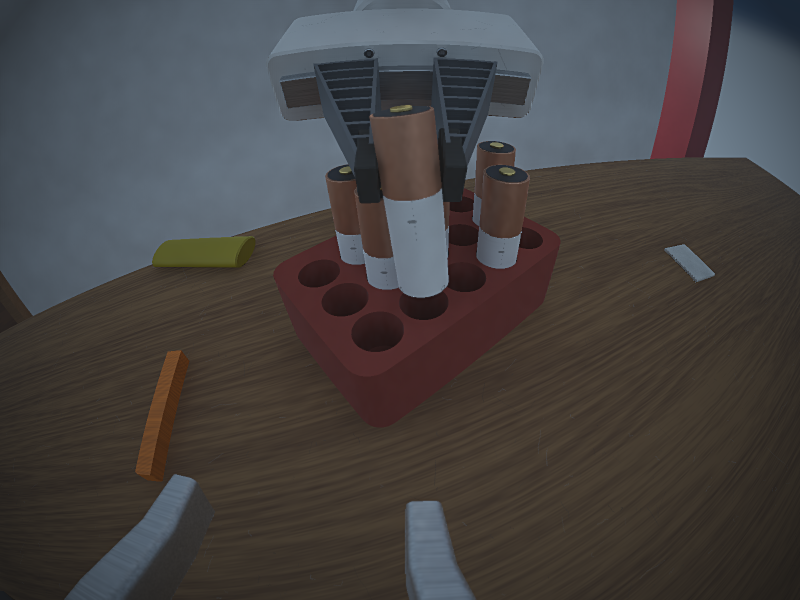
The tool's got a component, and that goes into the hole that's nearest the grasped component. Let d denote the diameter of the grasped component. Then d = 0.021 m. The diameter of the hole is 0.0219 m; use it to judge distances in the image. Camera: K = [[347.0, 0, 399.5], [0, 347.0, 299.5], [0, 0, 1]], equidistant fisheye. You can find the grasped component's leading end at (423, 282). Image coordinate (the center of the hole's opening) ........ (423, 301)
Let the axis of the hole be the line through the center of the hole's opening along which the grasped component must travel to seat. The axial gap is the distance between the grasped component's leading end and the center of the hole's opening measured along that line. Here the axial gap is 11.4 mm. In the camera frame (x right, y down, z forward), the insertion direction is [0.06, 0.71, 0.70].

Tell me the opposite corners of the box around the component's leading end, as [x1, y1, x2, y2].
[398, 267, 448, 298]

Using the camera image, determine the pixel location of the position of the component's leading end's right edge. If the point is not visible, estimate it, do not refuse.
(448, 280)

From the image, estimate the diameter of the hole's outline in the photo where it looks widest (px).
50

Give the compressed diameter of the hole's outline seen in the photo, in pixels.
35

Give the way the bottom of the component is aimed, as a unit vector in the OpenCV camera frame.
[0.13, 0.76, 0.63]

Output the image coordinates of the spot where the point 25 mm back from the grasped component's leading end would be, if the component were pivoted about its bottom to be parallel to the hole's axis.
(422, 232)

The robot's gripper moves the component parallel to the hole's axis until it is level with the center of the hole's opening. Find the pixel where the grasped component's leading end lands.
(423, 301)

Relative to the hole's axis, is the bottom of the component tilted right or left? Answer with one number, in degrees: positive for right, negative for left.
5

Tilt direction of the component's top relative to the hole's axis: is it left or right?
left

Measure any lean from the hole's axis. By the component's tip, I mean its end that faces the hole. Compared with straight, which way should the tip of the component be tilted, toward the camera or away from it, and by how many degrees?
Away from the camera, 5°

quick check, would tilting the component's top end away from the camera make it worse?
yes
